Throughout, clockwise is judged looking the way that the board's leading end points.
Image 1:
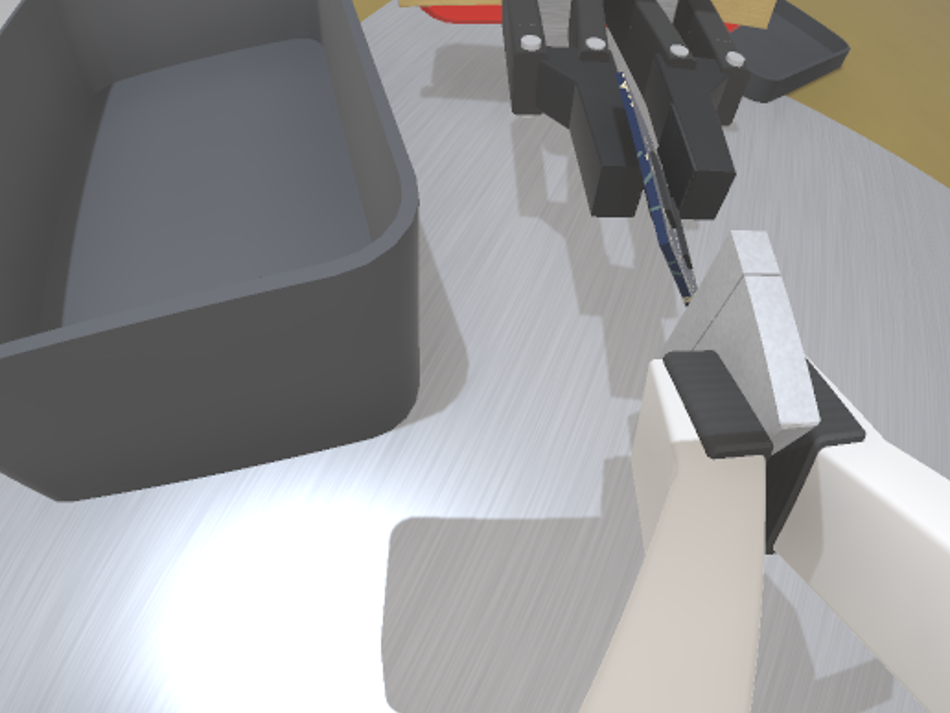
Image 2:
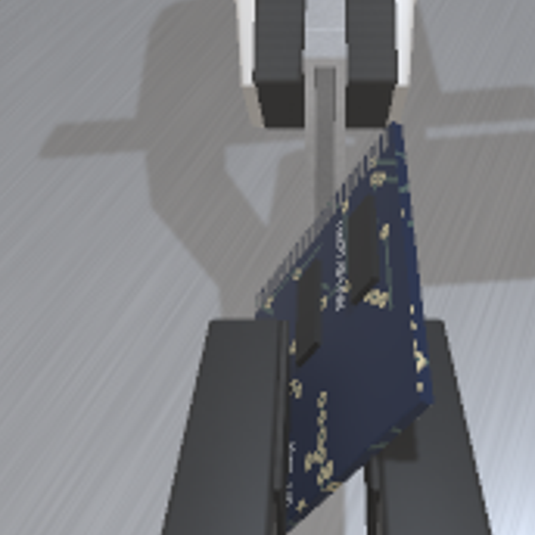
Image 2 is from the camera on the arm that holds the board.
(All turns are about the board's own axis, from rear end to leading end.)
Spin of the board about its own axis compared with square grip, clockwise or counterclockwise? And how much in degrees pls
29 deg clockwise
